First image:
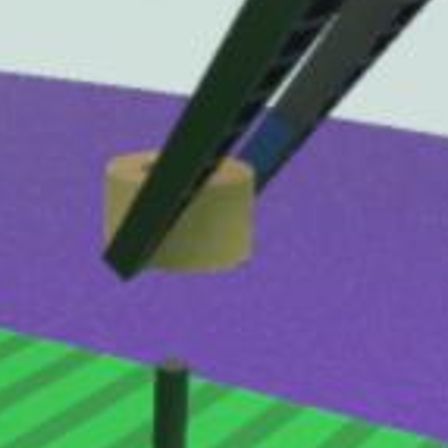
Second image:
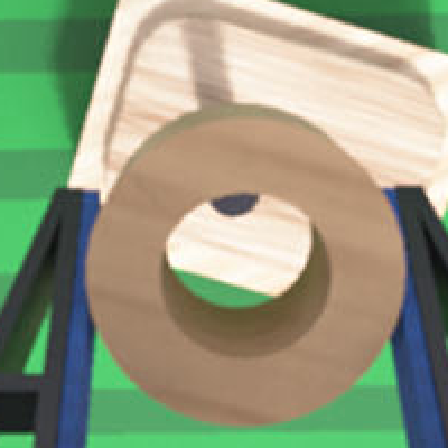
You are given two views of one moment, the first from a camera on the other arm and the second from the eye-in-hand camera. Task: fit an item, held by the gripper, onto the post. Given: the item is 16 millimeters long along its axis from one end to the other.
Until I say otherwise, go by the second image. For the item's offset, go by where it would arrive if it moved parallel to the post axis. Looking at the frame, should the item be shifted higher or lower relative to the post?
Higher
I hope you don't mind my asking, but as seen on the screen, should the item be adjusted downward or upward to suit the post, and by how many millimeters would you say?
Upward, 0.7 mm
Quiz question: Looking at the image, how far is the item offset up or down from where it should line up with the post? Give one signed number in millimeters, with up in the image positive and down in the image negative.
-0.7 mm
